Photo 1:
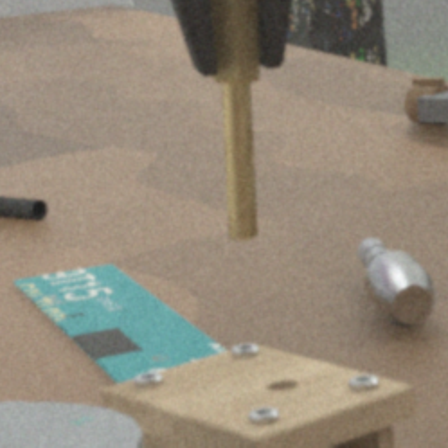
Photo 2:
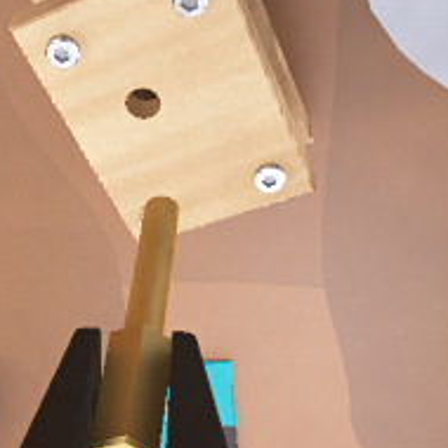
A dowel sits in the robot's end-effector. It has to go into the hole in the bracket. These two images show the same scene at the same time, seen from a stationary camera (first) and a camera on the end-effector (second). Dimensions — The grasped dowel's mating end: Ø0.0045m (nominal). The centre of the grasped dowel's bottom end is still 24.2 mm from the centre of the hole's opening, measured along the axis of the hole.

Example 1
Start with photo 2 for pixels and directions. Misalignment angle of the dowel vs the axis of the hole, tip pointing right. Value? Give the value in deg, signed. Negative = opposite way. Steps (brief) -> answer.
Tip at [162, 207]
30 mm back along its center line: [135, 383]
If it were straight, that would be at [146, 383]
The difference has a component of 11.5 px left
At about 9.33 px/mm, that's 11.5 / 9.33 = 1.2 mm
Its rear end leans asin(1.2 / 30) = 2° that way, so its tip points right
Answer: 2

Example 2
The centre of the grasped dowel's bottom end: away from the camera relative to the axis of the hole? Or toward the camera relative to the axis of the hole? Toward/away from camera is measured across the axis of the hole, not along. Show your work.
Photo 2: tip at [162, 207], hole at [143, 103]
Photo 1: tip at [243, 238], hole at [282, 385]
Let g be the gap along the axis, d the offset away from photo 2's camera, and s the offset to the right in photo 2
s ≈ 4.1 mm
In photo 2 it looks 12.3 mm out along the axis: 0.54 g + 0.84 d - 0.02 s = 12.3
In photo 1 it looks 22.9 mm out along the axis: 0.96 g + 0.28 d - 0.03 s = 22.9
Solving: g = 24.2 mm, d = -0.8 mm
Answer: Toward
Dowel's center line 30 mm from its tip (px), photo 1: [234, 44]
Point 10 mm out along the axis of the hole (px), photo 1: [276, 323]
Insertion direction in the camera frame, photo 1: [0.07, 0.99, 0.11]
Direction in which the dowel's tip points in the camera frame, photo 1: [0.04, 0.99, 0.09]
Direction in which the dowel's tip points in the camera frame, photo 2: [0.12, -0.75, 0.65]
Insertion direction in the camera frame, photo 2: [0.08, -0.75, 0.66]
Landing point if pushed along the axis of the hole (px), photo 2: [171, 101]
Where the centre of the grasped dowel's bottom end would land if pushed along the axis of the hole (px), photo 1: [257, 390]

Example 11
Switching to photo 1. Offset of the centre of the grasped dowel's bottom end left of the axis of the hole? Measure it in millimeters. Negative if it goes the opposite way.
4.0

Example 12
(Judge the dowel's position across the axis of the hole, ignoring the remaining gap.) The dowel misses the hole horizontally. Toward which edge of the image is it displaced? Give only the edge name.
left
